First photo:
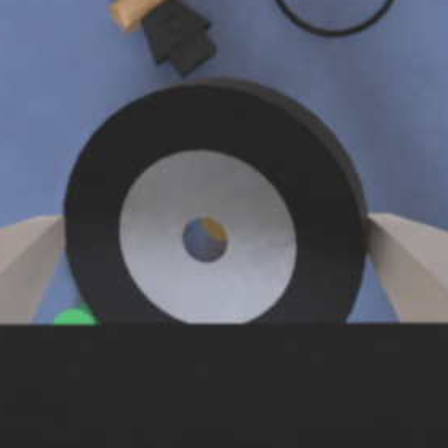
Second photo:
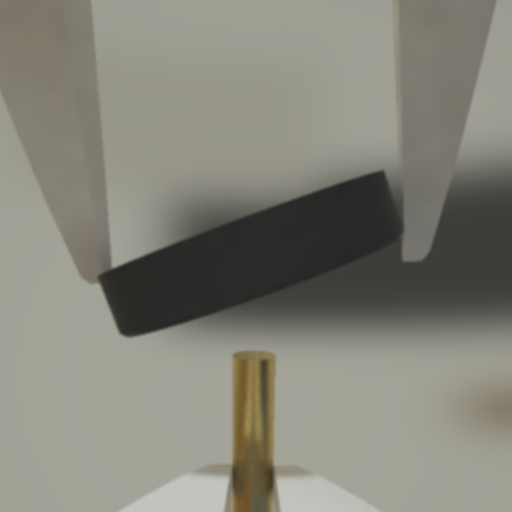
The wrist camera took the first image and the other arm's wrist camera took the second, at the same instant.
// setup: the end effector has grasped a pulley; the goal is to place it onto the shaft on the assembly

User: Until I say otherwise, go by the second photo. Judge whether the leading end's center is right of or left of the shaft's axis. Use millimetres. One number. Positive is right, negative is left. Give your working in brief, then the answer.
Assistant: Leading end at [260, 286], shaft at [254, 355]
Gap along the axis ≈ 11.2 mm
Pushed straight on, it lands at [259, 348]
Its miss has a component of 5.5 px right
Scale that way ≈ 5.68 px/mm
Offset = 5.5 / 5.68 = 1.0 mm
So: 1.0
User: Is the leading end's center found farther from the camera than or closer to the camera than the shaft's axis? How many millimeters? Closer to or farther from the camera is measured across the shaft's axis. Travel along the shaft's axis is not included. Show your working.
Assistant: The second photo: leading end at [260, 286], shaft at [254, 355]
The first photo: leading end at [222, 219], shaft at [214, 227]
Let g be the gap along the axis, d the offset away from the second photo's camera, and s the offset to the right in the second photo
s ≈ 1.0 mm
In the second photo it looks 12.1 mm out along the axis: 0.98 g + 0.22 d = 12.1
In the first photo it looks -1.0 mm out along the axis: 0.35 g - 0.93 d + 0.11 s = -1.0
Solving: g = 11.1 mm, d = 5.4 mm
So: Farther, 5.4 mm
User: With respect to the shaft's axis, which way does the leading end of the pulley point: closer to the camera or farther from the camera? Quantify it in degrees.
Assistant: Closer, 4 degrees
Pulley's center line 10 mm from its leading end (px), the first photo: [206, 237]
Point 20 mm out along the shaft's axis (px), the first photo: [225, 268]
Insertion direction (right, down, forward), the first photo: [-0.08, -0.17, 0.98]
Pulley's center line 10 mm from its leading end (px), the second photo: [241, 232]
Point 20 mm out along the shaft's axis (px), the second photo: [255, 237]
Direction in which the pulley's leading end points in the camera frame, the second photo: [0.34, 0.93, 0.16]
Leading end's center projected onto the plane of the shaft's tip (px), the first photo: [216, 200]
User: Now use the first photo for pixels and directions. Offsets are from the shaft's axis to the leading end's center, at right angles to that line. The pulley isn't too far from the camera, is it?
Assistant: No, it isn't.
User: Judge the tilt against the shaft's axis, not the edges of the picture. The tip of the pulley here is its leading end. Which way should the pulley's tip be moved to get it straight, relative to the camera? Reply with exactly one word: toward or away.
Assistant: toward
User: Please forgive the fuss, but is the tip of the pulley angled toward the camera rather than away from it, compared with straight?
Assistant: No
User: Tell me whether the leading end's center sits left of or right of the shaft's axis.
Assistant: Right
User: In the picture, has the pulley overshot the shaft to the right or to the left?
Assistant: It has overshot to the right.
